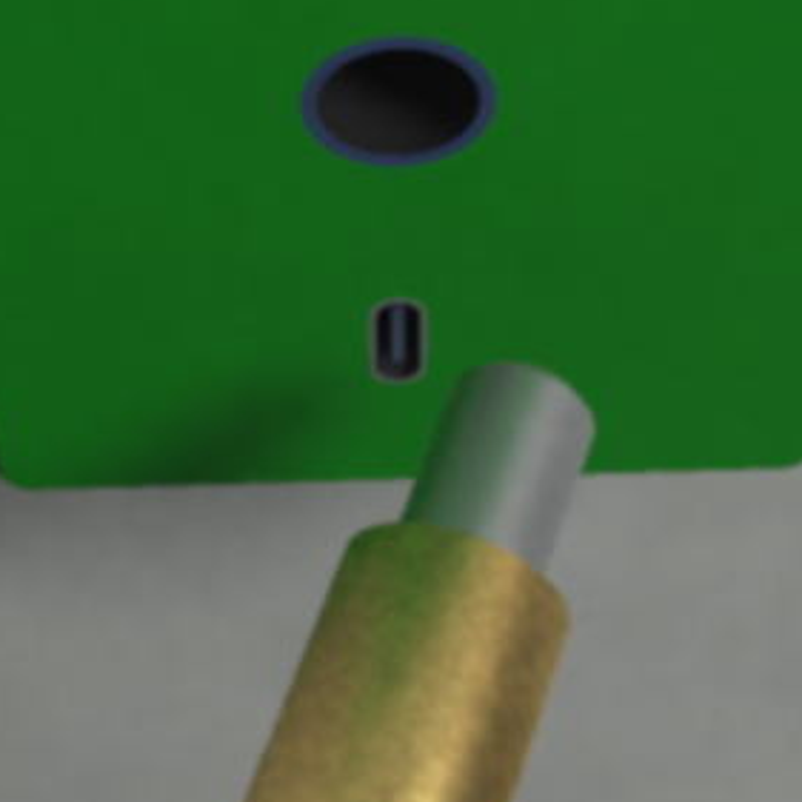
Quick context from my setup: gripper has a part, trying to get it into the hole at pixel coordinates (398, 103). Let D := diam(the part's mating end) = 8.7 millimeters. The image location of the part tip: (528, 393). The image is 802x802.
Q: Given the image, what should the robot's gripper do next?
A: Tilt the part's back end 21 degrees right, pivoting on its tip. Move the part 6.4 mm left and 13.8 mm to the near side. Then push it straight in.
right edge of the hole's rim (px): (480, 97)
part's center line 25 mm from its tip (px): (392, 766)
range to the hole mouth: 13.3 cm
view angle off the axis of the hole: 49 degrees
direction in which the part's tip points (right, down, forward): [0.33, -0.76, 0.56]
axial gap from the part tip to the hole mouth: 11.1 mm
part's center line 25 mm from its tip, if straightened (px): (562, 790)
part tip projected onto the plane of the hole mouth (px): (515, 242)
